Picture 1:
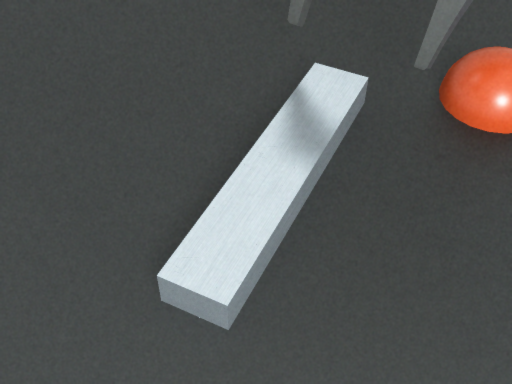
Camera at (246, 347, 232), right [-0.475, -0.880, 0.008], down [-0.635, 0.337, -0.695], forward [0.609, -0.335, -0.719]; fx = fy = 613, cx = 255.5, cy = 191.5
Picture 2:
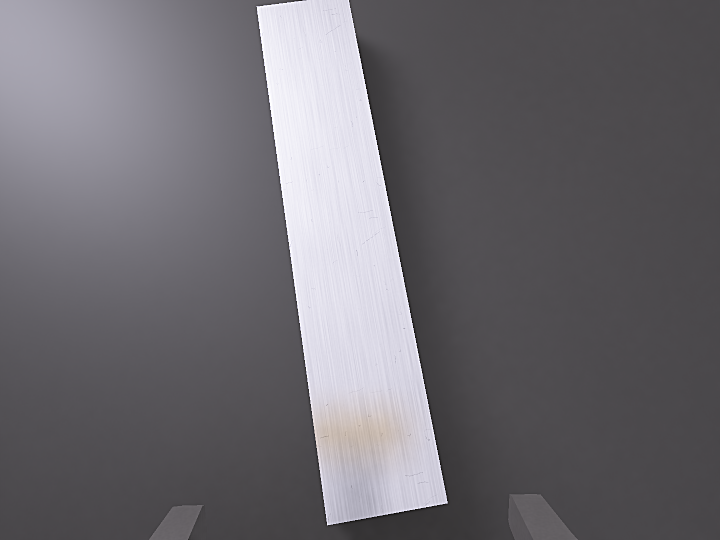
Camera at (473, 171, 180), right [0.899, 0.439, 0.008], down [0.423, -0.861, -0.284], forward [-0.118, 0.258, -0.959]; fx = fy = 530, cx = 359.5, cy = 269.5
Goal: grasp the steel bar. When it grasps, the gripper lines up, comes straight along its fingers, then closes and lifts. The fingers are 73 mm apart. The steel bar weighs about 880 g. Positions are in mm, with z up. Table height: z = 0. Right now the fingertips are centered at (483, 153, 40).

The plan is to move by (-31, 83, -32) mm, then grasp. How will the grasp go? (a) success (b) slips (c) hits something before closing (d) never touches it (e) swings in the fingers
a

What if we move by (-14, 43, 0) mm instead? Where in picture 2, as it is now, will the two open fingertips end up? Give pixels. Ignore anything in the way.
(242, 332) and (518, 324)

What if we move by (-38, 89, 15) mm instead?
(240, 130) and (514, 124)

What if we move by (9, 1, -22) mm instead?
(256, 517) and (517, 508)
